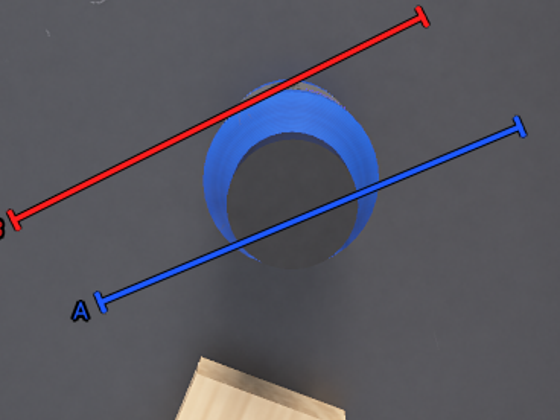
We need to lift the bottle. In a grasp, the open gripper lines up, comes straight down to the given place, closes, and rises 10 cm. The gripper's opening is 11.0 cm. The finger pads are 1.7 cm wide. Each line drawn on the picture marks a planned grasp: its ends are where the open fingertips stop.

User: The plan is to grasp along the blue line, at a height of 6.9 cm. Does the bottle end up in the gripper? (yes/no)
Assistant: yes
